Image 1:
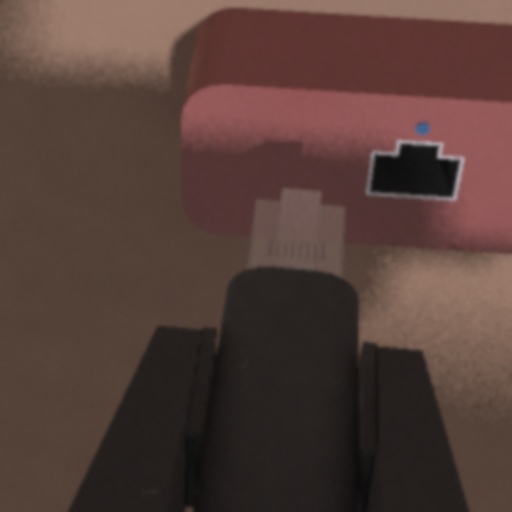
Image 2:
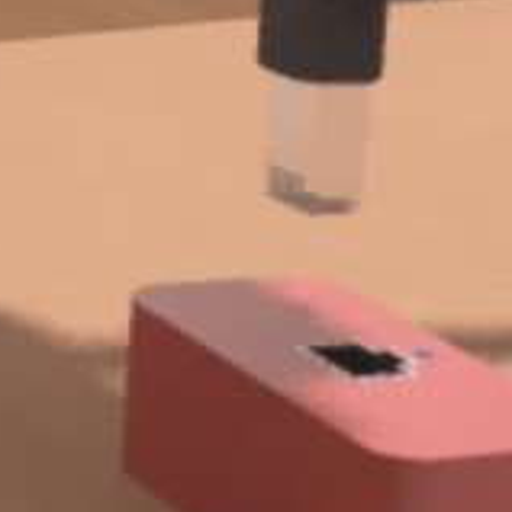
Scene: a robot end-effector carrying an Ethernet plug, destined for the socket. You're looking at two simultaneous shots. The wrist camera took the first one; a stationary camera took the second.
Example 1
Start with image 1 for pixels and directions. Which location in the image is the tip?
[299, 220]

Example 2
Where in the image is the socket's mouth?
[414, 176]

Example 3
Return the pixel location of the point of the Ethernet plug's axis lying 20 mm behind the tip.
[289, 330]

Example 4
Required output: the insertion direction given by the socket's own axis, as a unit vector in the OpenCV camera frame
[0.06, -0.62, 0.78]

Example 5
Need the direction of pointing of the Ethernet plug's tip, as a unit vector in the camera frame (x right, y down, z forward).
[0.10, -0.61, 0.79]

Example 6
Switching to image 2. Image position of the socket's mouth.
[356, 360]

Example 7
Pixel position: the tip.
[310, 203]

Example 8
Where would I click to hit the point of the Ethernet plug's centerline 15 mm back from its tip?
[318, 73]

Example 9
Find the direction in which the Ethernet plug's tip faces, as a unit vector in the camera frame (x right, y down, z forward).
[-0.07, 0.97, 0.23]

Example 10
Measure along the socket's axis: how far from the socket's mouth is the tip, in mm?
13.5 mm

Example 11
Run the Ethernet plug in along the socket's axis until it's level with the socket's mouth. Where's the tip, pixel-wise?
[301, 318]

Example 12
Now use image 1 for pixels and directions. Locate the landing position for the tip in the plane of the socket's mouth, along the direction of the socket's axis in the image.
[301, 158]

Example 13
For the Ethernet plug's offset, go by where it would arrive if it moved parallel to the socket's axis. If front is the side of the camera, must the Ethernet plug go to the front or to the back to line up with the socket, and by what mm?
To the back, 3.9 mm.

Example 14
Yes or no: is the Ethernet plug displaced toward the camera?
Yes

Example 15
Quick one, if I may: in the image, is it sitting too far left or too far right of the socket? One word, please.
left

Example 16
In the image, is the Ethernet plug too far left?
Yes

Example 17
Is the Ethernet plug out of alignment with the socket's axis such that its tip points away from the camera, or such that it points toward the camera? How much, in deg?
0.8° away

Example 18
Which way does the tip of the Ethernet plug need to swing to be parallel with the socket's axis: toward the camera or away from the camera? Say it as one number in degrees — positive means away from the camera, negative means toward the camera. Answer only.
-0.8
